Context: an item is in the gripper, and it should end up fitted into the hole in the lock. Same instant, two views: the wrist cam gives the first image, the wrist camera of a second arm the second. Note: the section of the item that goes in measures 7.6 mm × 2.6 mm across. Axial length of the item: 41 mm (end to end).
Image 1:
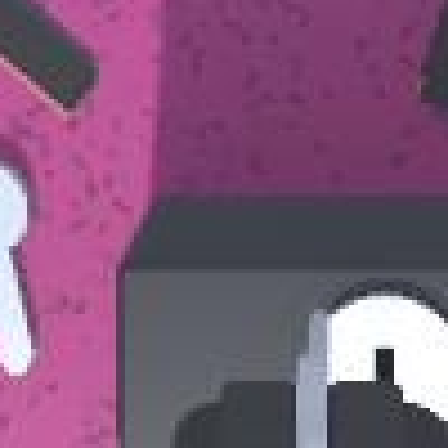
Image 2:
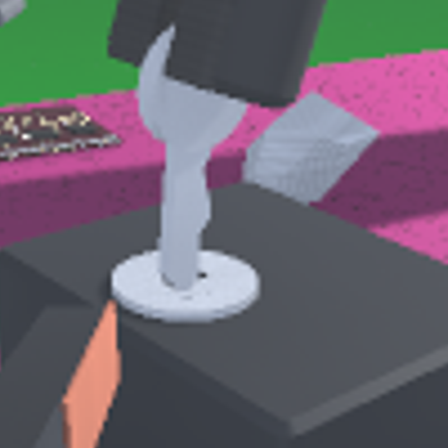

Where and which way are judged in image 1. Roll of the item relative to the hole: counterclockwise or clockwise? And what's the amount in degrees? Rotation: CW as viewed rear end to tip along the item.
0 degrees
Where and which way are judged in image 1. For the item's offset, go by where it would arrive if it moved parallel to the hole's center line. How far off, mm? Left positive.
9 mm
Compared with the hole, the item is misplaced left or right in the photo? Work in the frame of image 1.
Left
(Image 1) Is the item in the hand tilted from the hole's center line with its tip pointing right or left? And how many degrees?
Right, 2 degrees
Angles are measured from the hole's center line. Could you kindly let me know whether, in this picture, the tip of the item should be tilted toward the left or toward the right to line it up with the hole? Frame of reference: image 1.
The tip should be tilted toward the left.
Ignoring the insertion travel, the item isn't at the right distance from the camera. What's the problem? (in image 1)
It's too close to the camera.
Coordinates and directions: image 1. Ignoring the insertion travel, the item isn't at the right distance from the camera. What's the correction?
Move it farther from the camera.
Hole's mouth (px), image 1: (384, 373)
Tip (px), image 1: (320, 328)
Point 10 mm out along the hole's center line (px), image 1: (389, 402)
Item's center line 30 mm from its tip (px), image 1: (313, 429)
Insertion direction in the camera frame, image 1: [0.00, -0.07, 1.00]
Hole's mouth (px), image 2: (185, 278)
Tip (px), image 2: (181, 287)
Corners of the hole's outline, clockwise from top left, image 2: (159, 281), (198, 269), (210, 275), (171, 288)
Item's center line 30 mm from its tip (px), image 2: (196, 97)
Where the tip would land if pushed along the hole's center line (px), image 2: (180, 315)
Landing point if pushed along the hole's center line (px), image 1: (320, 316)
